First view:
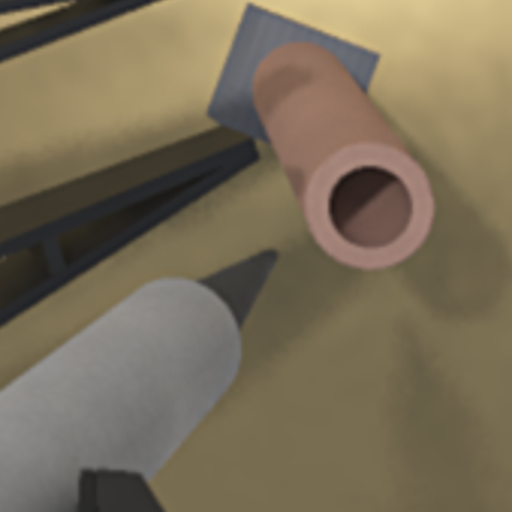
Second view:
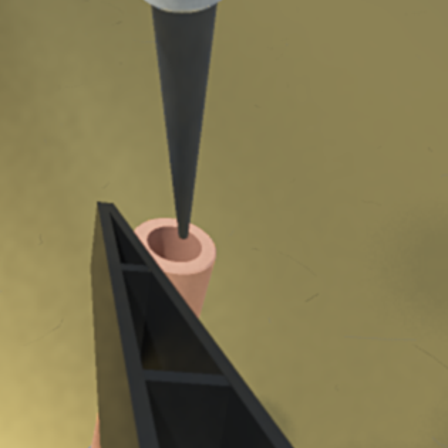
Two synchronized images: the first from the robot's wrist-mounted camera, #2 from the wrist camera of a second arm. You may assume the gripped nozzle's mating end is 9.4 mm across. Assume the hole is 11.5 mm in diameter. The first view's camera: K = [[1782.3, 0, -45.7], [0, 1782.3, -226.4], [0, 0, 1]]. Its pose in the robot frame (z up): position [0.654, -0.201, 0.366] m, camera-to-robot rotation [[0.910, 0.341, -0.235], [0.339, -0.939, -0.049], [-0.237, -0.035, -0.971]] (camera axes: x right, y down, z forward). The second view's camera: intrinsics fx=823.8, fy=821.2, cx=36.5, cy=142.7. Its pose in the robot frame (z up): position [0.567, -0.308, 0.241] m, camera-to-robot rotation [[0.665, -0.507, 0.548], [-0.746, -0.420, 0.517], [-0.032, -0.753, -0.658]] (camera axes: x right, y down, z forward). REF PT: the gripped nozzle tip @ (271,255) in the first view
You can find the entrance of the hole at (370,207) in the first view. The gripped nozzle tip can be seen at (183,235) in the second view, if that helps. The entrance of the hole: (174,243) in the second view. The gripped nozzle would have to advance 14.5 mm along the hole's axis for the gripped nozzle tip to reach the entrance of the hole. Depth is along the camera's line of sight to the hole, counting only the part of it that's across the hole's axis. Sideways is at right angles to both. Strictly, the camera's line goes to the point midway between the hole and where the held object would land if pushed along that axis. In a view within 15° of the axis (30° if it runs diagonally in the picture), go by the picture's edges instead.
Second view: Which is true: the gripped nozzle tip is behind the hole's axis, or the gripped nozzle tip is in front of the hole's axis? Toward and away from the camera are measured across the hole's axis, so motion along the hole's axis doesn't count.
In front
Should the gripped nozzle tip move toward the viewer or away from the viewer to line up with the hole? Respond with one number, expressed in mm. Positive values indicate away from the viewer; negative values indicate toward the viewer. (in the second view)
15.1
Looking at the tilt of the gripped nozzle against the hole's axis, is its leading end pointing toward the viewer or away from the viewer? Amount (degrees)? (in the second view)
15 deg away
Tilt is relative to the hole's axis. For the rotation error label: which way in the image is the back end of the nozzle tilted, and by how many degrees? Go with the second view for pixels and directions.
Left, 8°
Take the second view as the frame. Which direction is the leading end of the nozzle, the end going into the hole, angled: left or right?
right
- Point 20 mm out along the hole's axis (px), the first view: (395,249)
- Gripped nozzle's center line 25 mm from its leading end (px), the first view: (235,289)
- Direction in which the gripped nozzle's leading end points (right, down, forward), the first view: [0.34, 0.09, 0.94]
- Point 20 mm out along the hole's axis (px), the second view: (192,165)
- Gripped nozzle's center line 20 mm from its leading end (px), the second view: (183,161)
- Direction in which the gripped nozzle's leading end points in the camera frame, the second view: [0.12, 0.70, 0.71]
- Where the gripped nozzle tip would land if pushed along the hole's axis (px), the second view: (169,293)
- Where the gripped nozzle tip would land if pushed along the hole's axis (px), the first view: (260,224)
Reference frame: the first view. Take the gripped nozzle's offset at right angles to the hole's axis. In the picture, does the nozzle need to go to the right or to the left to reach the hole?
It needs to go to the right.
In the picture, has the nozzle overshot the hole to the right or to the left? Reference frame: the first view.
It has overshot to the left.
